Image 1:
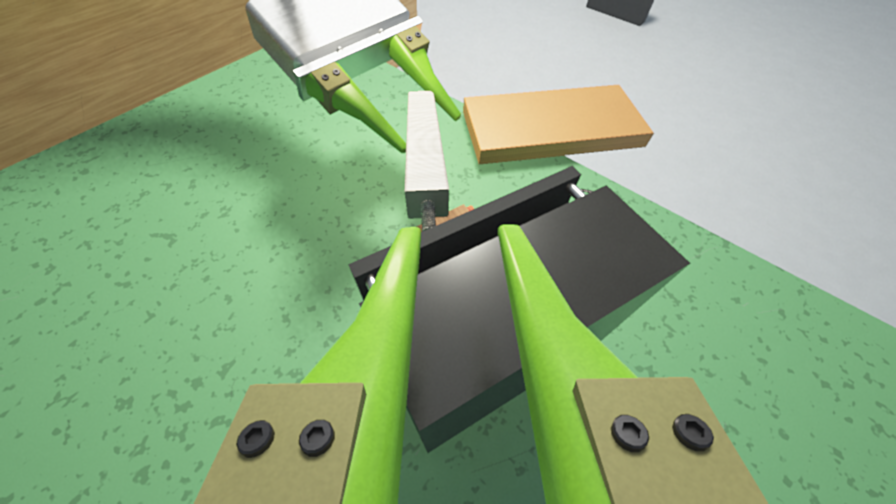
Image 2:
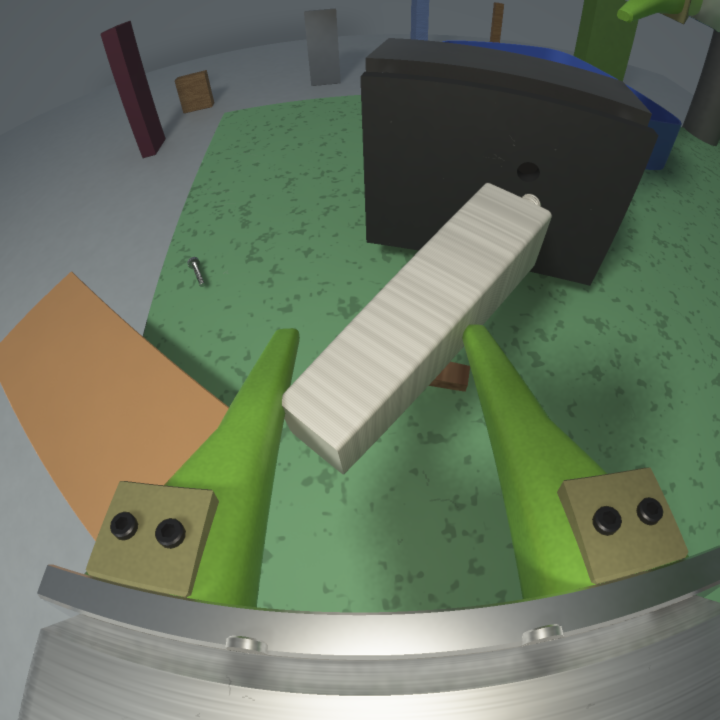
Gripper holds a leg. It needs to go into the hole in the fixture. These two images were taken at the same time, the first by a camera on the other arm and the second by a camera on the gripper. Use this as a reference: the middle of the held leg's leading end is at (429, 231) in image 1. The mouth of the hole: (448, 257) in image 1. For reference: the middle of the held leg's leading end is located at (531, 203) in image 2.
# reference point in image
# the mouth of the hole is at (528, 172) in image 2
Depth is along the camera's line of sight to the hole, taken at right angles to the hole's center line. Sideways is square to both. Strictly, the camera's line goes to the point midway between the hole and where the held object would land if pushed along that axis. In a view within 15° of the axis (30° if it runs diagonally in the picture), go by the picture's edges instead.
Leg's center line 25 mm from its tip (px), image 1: (427, 196)
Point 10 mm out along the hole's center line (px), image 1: (439, 243)
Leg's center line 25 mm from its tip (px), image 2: (503, 233)
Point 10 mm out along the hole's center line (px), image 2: (529, 184)
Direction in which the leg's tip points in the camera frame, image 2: [0.63, -0.65, 0.42]
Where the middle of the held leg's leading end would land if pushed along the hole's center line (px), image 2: (528, 176)
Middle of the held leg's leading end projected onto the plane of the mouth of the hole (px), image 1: (448, 260)
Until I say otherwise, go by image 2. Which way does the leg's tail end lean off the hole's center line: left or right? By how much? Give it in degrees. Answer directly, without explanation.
24° left
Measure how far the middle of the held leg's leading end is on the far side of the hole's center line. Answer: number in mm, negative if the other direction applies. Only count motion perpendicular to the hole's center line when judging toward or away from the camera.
2
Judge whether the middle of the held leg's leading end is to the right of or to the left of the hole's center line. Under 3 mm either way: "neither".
neither
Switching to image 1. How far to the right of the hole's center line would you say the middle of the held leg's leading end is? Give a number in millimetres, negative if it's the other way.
-1
